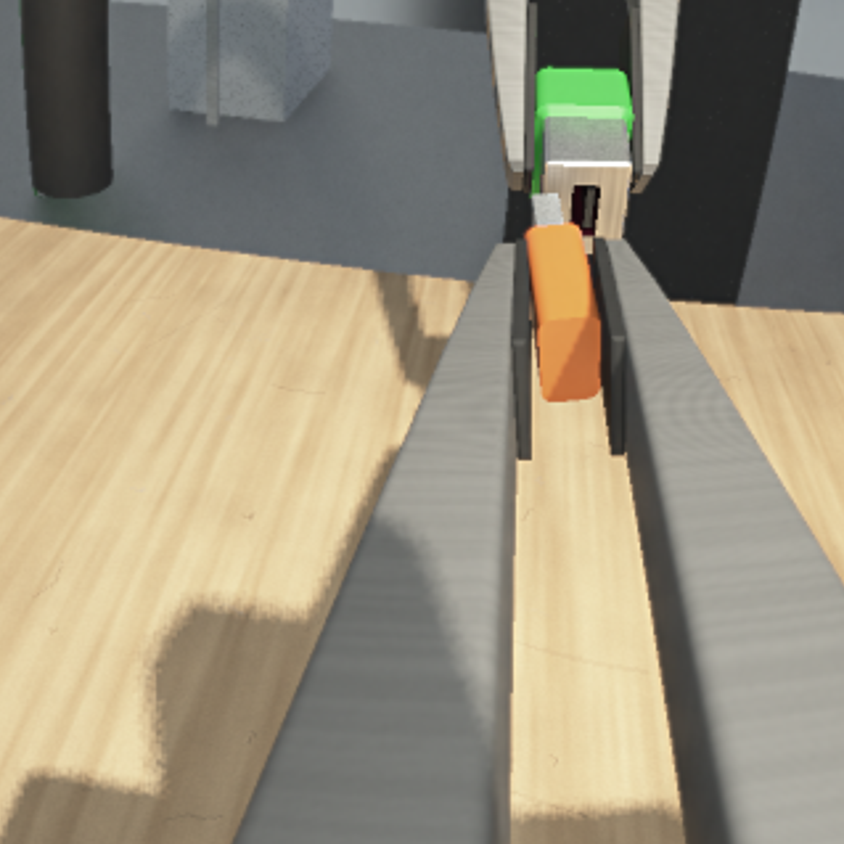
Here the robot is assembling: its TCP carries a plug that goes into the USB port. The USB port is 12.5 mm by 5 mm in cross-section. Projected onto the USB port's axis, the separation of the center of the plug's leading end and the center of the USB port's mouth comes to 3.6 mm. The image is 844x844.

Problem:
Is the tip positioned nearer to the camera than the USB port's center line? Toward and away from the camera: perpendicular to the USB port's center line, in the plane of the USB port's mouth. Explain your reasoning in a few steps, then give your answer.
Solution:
Tip at (545, 220), USB port at (584, 211)
Gap along the axis ≈ 3.6 mm
Pushed straight in, it lands at (545, 206)
Its miss has a component of 7.0 px nearer to the camera
Scale that way ≈ 4.08 px/mm
Offset = 7.0 / 4.08 = 1.7 mm
=> Yes
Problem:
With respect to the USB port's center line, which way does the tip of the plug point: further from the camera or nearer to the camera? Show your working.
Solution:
If it were straight, the plug would be seen about 44° from end-on
It's seen about 39° from end-on
Its rear end leans 44 - 39 = 5° nearer to the camera, so its tip points further from the camera
=> Further
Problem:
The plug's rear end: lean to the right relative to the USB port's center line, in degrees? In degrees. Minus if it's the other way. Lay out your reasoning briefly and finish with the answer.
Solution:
Tip at (545, 220)
30 mm back along its center line: (567, 344)
If it were straight, that would be at (549, 359)
The difference has a component of 18.9 px to the right
At about 6.7 px/mm, that's 18.9 / 6.7 = 2.8 mm
Its rear end leans asin(2.8 / 30) = 5° that way, so its tip points to the left
=> 5
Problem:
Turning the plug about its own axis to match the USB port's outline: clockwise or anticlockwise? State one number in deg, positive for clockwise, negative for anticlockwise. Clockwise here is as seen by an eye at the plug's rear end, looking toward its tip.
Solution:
4
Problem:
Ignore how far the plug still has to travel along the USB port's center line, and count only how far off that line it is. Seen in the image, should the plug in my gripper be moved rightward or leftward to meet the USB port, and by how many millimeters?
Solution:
Rightward, 6.9 mm
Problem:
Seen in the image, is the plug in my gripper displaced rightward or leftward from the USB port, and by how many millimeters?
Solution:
Leftward, 6.9 mm
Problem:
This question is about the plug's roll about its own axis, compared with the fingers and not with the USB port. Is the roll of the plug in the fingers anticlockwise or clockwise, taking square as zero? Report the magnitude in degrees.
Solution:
0°
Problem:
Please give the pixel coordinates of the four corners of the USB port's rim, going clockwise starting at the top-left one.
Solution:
(572, 185), (601, 185), (595, 236), (568, 235)
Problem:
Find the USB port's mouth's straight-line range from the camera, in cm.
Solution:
15.7 cm
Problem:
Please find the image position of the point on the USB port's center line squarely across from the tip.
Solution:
(585, 225)
